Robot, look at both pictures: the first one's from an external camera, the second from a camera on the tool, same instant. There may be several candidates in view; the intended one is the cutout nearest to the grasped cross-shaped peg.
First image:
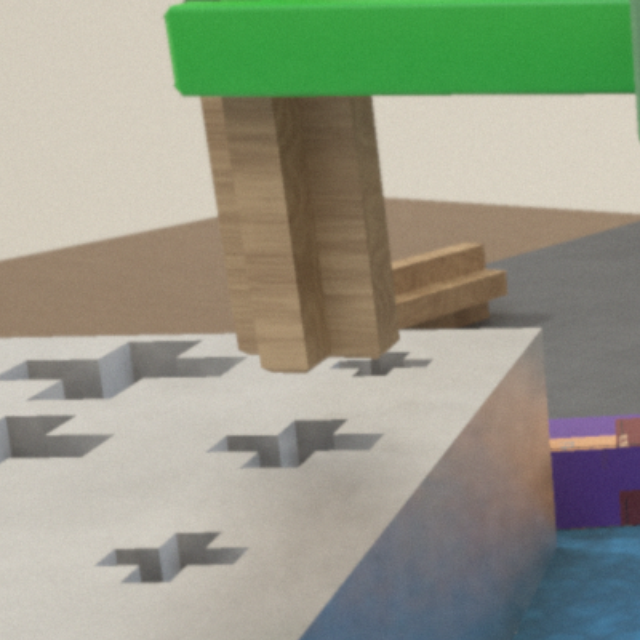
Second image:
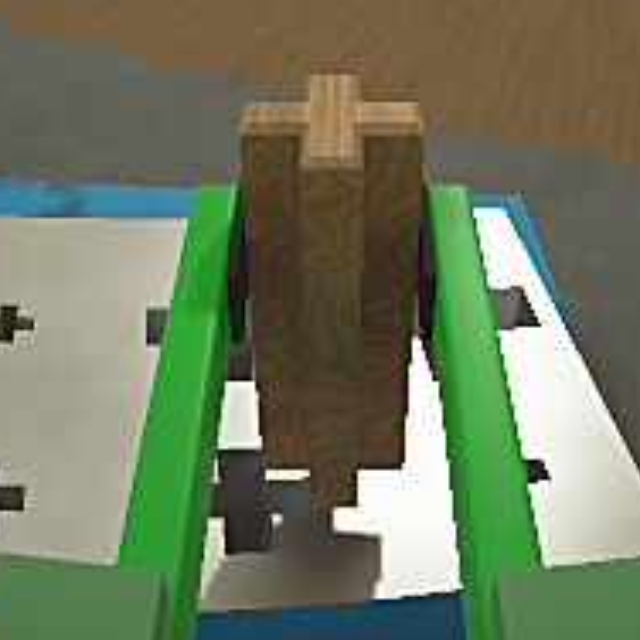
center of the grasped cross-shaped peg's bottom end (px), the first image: [320, 351]
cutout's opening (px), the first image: [296, 442]
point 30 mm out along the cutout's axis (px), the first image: [275, 260]
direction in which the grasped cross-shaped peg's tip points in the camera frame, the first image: [0.04, 0.94, 0.35]
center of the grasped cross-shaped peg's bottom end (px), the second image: [333, 459]
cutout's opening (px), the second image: [244, 498]
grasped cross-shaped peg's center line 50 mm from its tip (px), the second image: [332, 258]
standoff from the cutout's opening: 11 mm
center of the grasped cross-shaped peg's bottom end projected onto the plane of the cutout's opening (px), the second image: [329, 494]
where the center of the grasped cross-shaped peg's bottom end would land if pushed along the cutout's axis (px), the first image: [327, 414]
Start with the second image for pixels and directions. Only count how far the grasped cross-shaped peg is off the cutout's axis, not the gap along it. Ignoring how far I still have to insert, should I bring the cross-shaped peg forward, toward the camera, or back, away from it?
I should bring it forward.
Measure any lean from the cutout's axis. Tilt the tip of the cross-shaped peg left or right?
Left
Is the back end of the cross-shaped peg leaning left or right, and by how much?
Left, 3.8°
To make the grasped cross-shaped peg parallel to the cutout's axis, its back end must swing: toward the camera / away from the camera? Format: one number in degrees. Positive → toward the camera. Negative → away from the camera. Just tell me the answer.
-0.5
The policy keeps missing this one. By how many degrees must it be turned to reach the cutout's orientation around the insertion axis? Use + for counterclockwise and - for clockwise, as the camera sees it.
8.7°
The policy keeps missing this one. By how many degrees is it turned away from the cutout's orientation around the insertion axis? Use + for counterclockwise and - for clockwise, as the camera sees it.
-8.7°
